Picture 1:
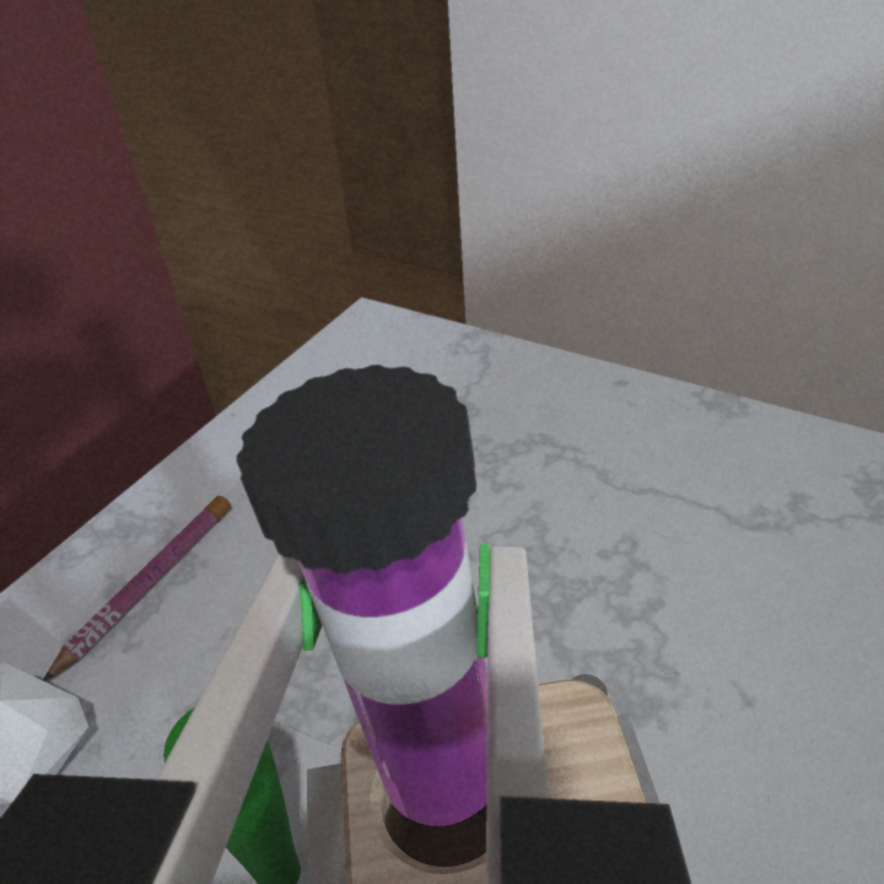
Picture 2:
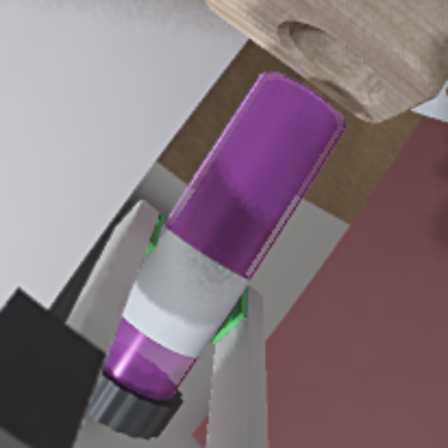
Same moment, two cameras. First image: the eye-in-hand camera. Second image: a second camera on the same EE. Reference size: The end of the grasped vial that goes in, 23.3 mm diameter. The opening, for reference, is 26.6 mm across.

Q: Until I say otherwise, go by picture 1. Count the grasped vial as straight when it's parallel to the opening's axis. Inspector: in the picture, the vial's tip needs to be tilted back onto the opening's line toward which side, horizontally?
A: Left
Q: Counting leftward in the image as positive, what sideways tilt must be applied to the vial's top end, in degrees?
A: -3.7°
